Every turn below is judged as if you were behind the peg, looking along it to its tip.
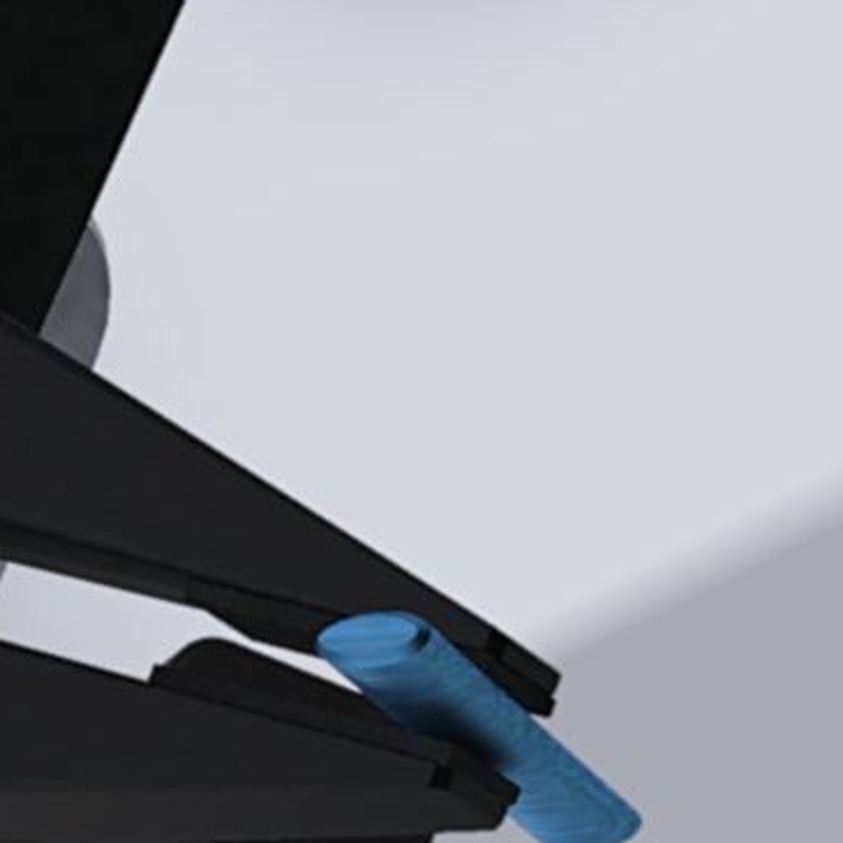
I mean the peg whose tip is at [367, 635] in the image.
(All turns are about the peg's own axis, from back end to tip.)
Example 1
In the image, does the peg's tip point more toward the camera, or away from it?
Toward
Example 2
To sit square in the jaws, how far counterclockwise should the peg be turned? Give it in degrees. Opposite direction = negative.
15
